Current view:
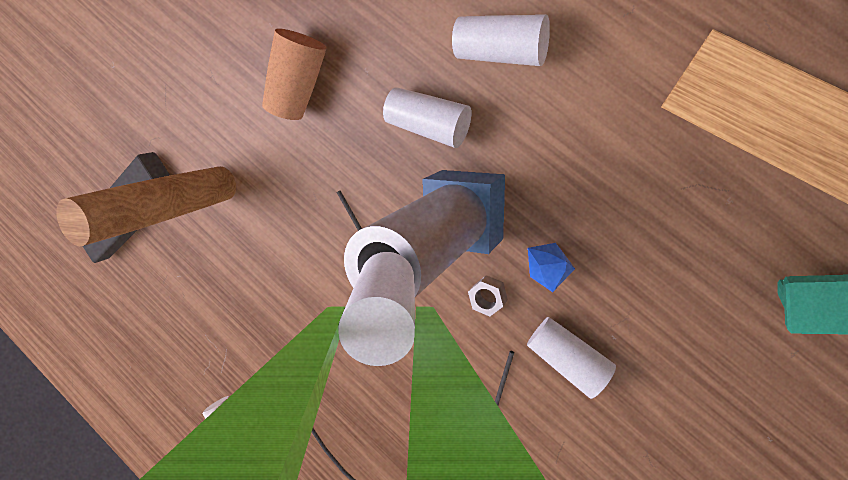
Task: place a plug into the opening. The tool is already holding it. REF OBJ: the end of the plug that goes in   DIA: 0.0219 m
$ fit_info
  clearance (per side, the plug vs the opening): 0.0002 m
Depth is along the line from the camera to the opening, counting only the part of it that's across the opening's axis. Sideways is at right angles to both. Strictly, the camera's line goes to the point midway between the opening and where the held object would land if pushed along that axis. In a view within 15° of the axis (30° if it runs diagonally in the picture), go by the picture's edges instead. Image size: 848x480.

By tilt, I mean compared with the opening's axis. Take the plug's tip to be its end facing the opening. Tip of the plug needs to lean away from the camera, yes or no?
No

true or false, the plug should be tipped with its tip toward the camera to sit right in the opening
true

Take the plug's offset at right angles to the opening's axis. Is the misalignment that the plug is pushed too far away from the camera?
No

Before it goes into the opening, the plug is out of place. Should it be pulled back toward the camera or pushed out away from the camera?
Pushed out

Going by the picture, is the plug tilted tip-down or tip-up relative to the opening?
tip-up

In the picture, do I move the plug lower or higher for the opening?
Move it higher in the picture.

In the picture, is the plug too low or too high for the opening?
It's too low in the picture.
